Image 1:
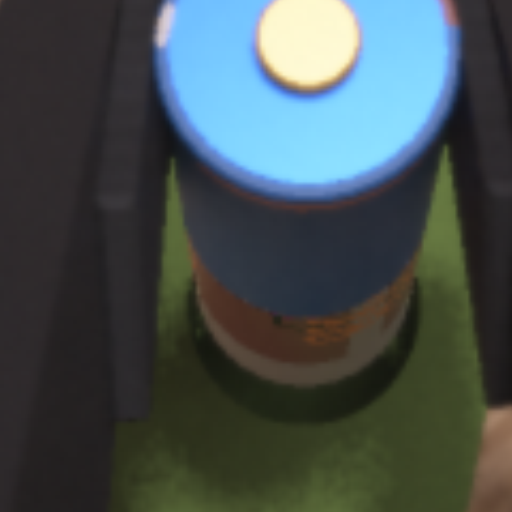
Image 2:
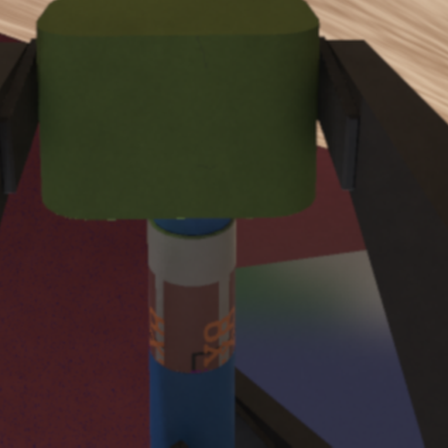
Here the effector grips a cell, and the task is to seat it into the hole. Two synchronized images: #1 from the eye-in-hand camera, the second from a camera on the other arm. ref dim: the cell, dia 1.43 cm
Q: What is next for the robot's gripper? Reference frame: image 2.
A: It's lined up and straight, so slide it straight in.
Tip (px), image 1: (303, 274)
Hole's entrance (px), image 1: (304, 303)
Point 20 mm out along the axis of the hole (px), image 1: (302, 237)
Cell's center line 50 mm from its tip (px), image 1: (308, 44)
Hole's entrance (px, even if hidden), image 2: (195, 173)
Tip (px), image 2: (191, 213)
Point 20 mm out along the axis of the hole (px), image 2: (195, 288)
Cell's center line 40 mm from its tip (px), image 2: (192, 433)
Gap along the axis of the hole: 6.8 mm
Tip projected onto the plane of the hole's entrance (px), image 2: (191, 173)
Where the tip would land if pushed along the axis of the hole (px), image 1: (304, 295)

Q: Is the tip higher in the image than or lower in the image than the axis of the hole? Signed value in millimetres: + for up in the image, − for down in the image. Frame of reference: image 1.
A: 0.5

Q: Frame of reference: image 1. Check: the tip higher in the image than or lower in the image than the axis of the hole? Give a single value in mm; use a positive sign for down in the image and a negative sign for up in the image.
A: -0.5
